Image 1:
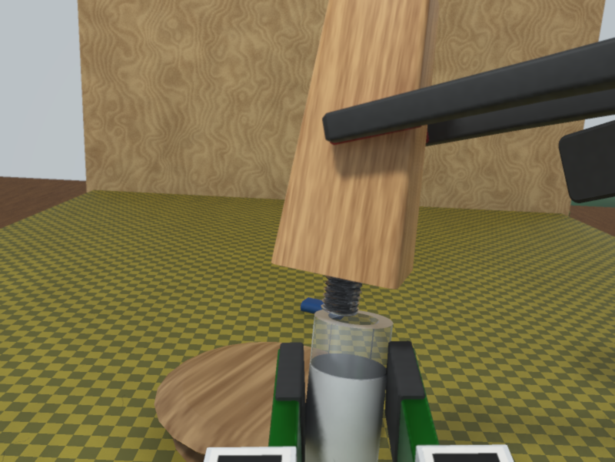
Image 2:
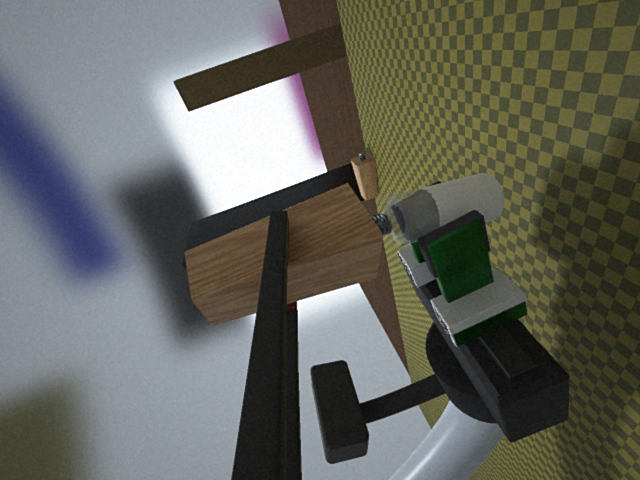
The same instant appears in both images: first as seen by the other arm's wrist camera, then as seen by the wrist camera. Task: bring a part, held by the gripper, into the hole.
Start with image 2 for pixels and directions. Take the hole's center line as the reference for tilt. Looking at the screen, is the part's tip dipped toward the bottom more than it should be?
No
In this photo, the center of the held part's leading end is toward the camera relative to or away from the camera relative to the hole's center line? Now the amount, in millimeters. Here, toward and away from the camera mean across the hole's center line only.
away, 5.0 mm
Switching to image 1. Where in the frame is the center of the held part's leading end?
[339, 310]
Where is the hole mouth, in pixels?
[353, 318]
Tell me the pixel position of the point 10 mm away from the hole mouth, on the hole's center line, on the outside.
[357, 281]
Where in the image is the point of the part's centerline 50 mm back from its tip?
[369, 116]
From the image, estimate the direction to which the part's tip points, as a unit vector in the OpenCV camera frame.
[-0.14, 0.98, 0.14]
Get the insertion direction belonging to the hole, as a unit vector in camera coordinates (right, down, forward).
[-0.10, 0.99, 0.08]
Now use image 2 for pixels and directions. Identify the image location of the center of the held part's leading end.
[386, 222]
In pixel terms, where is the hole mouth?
[396, 220]
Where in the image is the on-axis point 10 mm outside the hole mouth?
[374, 226]
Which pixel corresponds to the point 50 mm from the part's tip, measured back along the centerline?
[274, 262]
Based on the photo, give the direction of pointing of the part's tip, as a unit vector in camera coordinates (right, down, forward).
[0.93, -0.32, 0.19]
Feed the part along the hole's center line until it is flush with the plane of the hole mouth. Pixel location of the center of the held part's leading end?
[391, 221]
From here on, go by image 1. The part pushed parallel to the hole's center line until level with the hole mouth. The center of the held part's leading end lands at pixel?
[338, 319]
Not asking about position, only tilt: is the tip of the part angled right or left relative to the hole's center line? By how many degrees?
left, 3°
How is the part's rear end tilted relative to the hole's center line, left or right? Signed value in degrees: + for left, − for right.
-3
